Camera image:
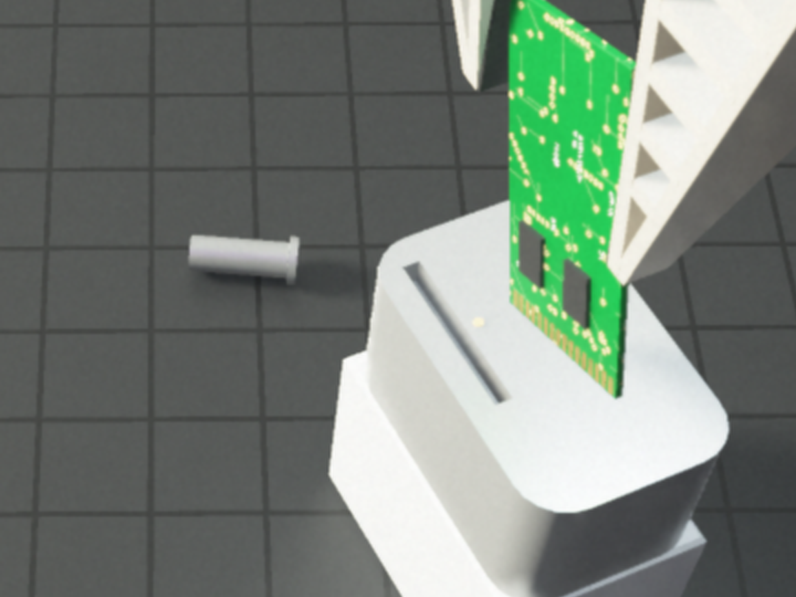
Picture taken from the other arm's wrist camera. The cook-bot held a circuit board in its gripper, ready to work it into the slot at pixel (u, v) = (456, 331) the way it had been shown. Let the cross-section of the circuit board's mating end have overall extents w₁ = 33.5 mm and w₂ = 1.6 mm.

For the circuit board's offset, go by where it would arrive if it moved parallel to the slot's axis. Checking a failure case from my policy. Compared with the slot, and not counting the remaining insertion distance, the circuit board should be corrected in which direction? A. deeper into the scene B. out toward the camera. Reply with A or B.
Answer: A

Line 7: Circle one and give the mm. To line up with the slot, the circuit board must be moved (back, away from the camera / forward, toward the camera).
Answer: Back, away from the camera, 12 mm

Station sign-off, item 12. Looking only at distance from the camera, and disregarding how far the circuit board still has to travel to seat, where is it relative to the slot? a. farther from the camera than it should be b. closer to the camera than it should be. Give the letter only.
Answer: b

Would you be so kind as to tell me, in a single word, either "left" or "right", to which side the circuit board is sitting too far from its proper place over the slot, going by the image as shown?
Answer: right

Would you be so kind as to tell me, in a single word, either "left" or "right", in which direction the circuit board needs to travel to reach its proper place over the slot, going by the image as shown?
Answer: left

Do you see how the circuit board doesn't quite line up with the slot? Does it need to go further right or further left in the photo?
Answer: It needs to go further left.

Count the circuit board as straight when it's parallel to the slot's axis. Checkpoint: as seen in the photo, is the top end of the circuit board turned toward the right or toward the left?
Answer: left

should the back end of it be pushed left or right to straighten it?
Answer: right

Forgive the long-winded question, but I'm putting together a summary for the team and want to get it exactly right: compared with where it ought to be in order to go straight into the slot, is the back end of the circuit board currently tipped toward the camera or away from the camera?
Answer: Away

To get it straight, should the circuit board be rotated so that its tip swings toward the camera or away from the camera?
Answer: Away from the camera

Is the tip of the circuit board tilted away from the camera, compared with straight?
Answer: No
